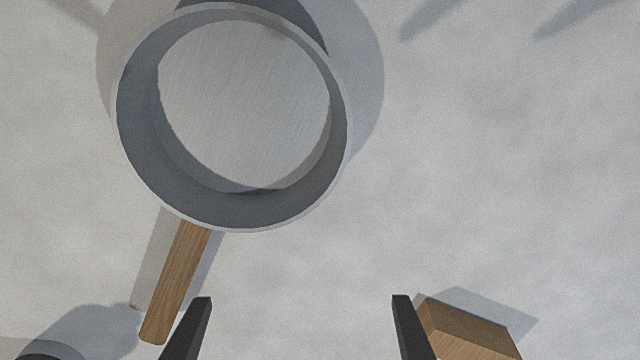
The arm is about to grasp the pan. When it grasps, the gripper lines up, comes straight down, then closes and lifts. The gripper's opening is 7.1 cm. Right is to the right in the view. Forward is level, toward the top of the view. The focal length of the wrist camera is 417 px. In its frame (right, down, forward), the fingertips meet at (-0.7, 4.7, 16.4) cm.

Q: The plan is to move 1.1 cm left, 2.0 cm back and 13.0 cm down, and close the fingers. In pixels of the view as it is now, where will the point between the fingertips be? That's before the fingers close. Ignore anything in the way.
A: (294, 191)

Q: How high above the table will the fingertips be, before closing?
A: 1.8 cm

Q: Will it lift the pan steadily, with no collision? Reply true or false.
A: false
